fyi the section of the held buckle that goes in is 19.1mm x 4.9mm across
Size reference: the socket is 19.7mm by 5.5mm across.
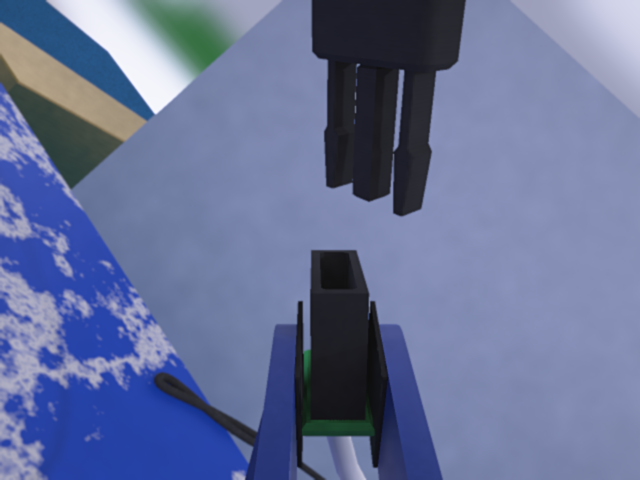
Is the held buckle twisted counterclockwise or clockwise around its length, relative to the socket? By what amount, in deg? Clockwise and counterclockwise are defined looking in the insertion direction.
Counterclockwise, 40 degrees

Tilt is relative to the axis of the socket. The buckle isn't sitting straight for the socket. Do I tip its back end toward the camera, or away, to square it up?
Away

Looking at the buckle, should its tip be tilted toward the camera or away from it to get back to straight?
toward

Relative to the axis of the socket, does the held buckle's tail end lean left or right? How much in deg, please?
Right, 1 degree
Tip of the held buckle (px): x=371, y=196
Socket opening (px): x=336, y=268
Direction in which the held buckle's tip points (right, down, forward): [0.00, 0.89, 0.46]
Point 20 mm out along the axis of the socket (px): x=337, y=148
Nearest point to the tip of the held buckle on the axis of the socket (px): x=337, y=196
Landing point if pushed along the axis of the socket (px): x=368, y=268
